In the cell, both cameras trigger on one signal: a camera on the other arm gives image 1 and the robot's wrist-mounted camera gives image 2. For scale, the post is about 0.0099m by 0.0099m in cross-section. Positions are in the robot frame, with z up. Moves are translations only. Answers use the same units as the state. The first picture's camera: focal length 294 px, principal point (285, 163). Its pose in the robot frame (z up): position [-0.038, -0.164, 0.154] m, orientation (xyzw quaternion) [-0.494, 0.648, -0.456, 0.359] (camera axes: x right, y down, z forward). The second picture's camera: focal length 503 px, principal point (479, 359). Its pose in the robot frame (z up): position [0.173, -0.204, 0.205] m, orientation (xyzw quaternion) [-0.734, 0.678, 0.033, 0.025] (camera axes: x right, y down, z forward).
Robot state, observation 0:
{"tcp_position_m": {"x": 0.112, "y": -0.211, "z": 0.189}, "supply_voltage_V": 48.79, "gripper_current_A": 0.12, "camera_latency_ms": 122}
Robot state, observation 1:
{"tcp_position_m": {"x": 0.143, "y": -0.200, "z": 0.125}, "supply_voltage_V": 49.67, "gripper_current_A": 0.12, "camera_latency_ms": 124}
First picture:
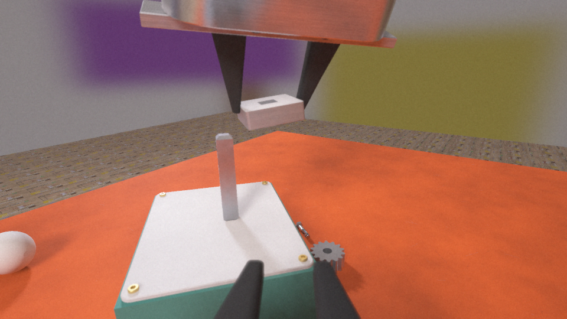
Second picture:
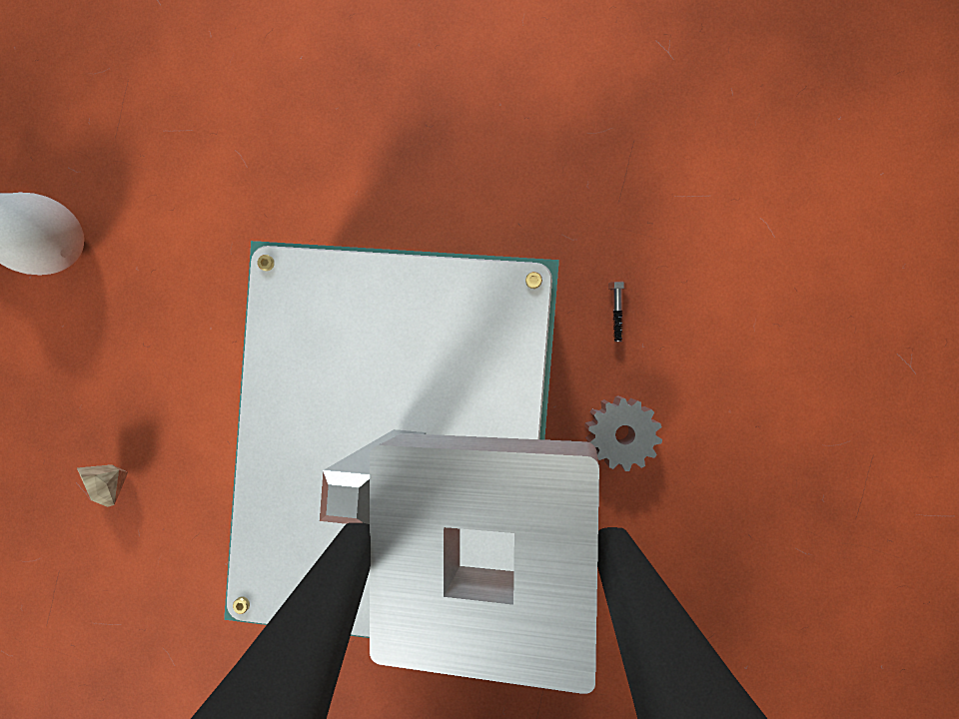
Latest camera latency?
124 ms
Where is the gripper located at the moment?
{"x": 0.143, "y": -0.200, "z": 0.125}
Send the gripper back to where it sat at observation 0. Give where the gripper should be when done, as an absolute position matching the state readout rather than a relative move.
{"x": 0.112, "y": -0.211, "z": 0.189}
